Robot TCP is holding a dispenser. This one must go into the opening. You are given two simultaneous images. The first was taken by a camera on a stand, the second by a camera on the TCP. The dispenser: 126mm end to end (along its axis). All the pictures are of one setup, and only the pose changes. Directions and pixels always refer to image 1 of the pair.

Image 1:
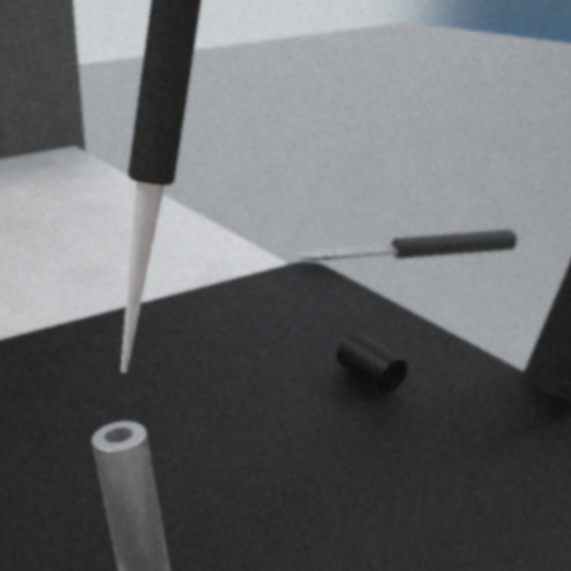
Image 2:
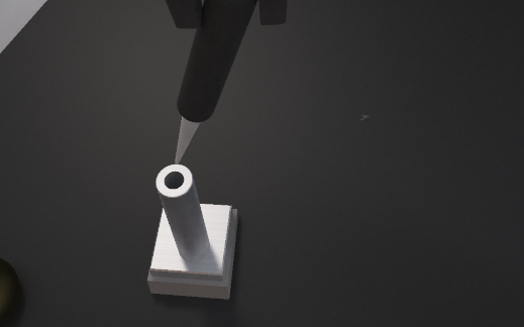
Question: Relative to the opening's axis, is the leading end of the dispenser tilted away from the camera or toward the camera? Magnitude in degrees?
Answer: Toward, 6°
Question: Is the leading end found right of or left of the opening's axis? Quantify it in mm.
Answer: Right, 4.8 mm
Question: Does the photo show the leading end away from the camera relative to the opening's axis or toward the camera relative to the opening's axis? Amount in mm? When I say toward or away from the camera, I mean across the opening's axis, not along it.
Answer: Away, 1.4 mm
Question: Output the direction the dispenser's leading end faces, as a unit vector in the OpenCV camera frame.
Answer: [-0.14, 0.96, 0.25]

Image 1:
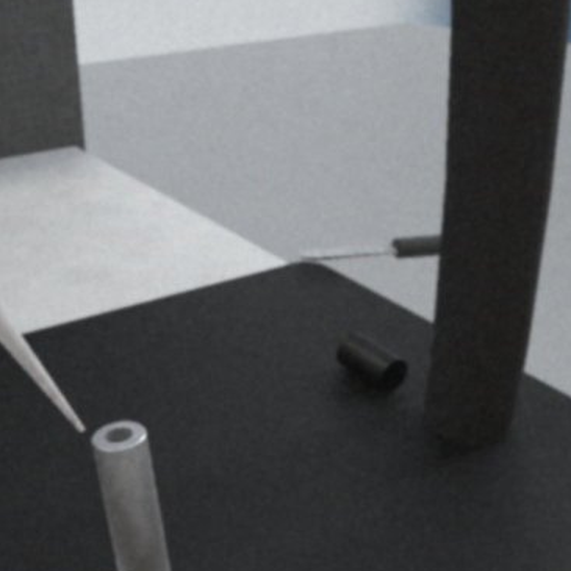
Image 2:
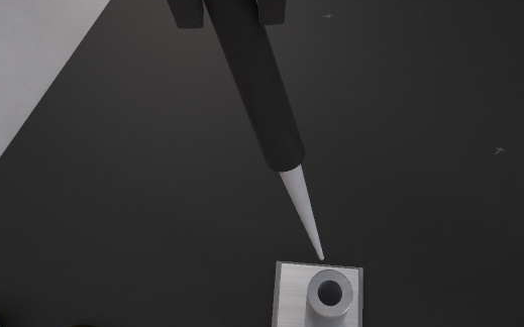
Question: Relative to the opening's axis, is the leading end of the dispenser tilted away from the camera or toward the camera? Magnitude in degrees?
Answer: Toward, 5°
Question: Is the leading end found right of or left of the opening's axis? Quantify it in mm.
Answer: Left, 10.3 mm
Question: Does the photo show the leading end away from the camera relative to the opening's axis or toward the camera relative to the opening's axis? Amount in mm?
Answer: Away, 6.5 mm
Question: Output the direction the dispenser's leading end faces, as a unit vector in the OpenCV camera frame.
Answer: [0.55, 0.78, 0.30]

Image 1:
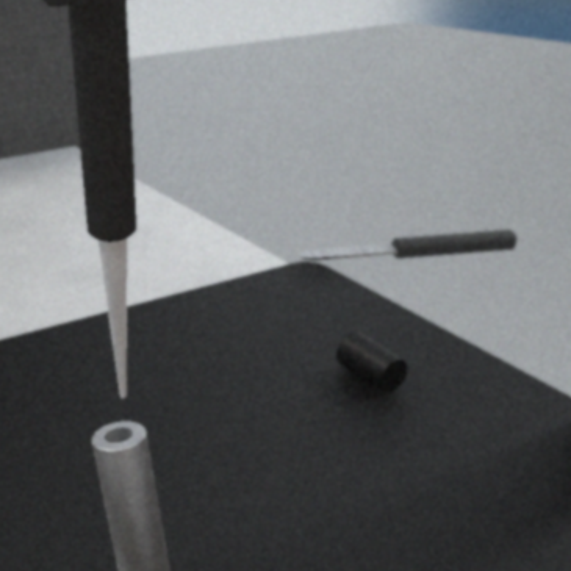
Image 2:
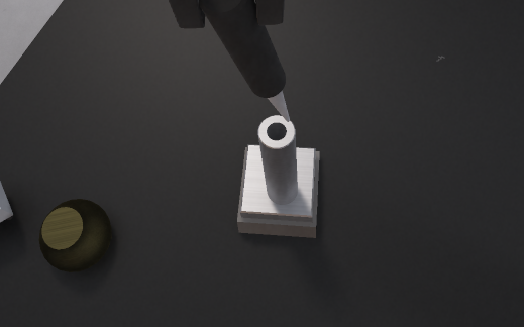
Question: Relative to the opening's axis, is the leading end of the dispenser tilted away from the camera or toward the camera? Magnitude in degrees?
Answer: Away, 13°
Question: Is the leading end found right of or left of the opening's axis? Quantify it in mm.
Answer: Right, 3.4 mm
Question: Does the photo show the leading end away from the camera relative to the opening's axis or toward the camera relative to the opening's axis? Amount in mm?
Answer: Away, 4.1 mm
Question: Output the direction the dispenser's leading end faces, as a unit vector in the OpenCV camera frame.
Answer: [0.03, 0.83, 0.56]
